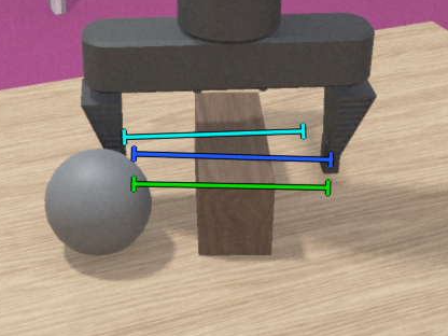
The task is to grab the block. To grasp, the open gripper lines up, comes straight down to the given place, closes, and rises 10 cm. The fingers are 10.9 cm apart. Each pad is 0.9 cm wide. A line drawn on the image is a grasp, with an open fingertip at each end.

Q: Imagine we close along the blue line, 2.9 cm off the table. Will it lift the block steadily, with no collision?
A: Yes.
